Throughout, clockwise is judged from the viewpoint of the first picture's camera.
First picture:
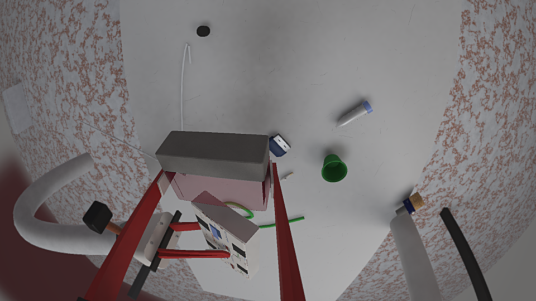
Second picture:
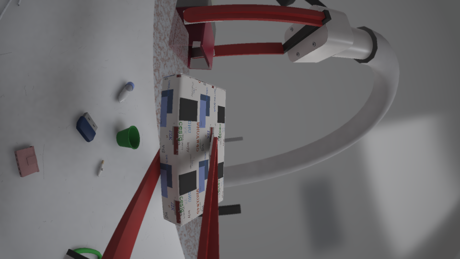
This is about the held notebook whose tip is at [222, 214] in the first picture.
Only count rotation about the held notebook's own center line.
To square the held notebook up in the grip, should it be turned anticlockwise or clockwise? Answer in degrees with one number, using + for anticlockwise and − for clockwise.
+27
